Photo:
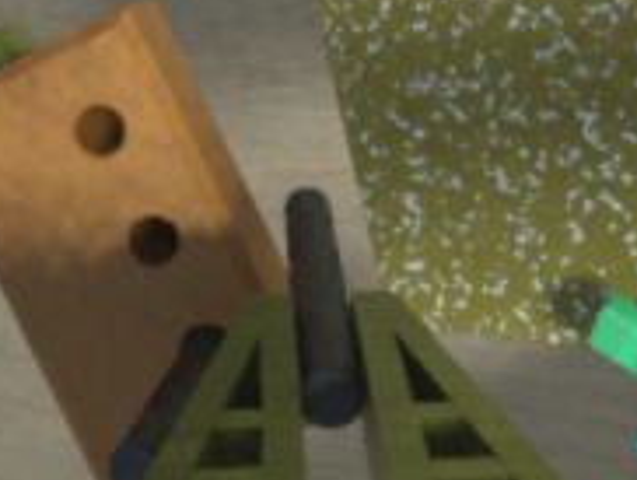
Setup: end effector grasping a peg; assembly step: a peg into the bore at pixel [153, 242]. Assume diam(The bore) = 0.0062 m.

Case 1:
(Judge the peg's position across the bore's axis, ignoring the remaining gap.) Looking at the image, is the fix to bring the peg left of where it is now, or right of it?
The fix is to bring it left.
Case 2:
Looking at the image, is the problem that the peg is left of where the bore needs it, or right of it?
It's right of it.
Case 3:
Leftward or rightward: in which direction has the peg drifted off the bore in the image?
Rightward
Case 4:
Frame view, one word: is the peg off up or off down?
up
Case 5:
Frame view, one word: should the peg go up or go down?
down
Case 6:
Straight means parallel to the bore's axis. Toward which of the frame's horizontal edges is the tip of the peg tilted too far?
Toward the top edge
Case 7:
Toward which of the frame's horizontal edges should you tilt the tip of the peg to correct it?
Toward the bottom edge
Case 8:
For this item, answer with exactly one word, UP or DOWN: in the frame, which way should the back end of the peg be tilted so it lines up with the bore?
UP
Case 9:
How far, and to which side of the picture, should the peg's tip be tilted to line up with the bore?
8° to the right
